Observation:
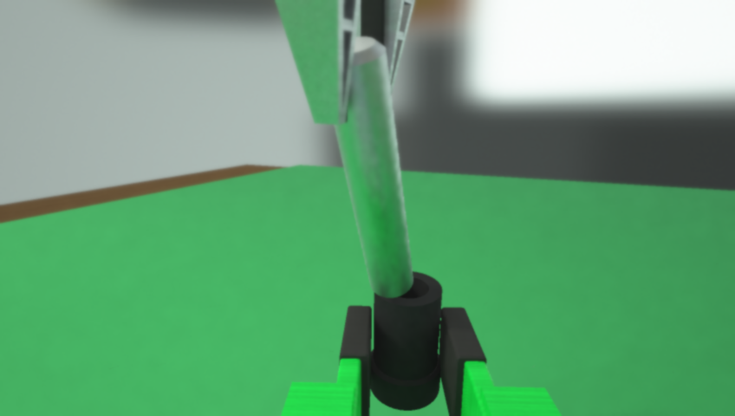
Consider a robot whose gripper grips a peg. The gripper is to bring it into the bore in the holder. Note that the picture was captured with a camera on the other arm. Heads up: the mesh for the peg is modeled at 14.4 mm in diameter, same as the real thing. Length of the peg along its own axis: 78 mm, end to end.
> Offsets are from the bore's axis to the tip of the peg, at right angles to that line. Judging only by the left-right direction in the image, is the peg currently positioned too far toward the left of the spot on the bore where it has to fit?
Yes
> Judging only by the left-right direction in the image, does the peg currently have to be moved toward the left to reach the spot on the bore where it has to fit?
No
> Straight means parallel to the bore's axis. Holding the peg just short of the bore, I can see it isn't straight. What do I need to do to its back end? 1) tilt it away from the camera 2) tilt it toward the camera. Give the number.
1
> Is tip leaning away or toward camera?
away
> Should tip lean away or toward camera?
toward
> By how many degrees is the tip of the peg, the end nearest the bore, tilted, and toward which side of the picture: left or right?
6.8° to the right
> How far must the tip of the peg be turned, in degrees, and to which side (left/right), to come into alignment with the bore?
6.8 degrees, left
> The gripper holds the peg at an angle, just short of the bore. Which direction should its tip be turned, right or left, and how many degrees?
Left, 6.8 degrees
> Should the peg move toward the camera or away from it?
away
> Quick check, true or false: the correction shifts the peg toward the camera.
False
